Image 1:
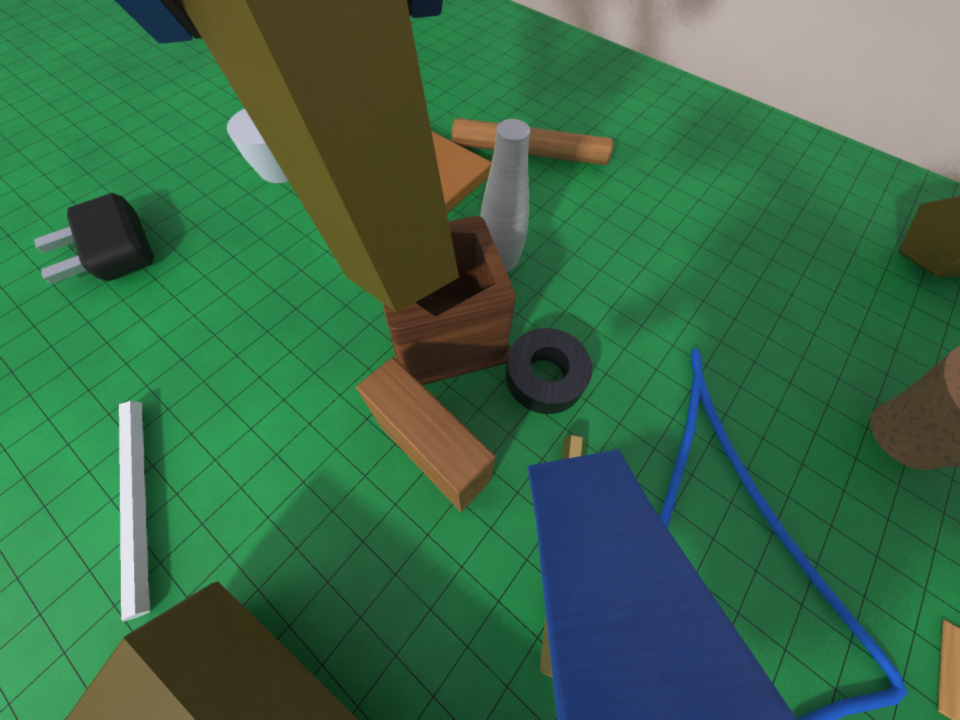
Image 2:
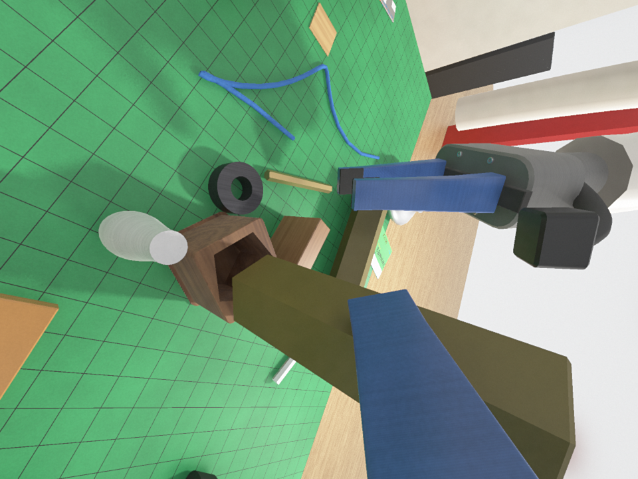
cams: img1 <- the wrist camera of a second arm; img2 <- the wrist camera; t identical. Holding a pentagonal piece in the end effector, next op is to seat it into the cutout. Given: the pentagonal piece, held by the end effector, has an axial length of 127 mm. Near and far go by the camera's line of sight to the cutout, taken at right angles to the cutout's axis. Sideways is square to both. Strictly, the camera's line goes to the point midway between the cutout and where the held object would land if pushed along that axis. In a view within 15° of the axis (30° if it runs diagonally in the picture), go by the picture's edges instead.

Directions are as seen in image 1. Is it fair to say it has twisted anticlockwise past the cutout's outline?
No
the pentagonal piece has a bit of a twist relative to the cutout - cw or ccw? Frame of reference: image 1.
cw
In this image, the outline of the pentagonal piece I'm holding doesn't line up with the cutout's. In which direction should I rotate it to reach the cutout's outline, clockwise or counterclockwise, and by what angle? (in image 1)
Counterclockwise, 2°.
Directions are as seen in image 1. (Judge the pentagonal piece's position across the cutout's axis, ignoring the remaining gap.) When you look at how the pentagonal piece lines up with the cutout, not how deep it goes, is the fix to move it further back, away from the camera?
Yes
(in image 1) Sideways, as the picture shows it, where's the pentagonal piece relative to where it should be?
Too far left
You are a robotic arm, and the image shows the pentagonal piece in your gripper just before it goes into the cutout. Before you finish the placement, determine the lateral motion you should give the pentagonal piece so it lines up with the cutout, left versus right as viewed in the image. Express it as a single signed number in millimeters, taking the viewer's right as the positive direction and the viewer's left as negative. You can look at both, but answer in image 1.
+12.0 mm
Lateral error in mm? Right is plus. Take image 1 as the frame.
-12.0 mm
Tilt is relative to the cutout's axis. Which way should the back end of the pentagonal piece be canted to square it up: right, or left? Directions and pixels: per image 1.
It should be canted right.
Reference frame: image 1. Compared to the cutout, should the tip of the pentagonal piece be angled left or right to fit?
Left.
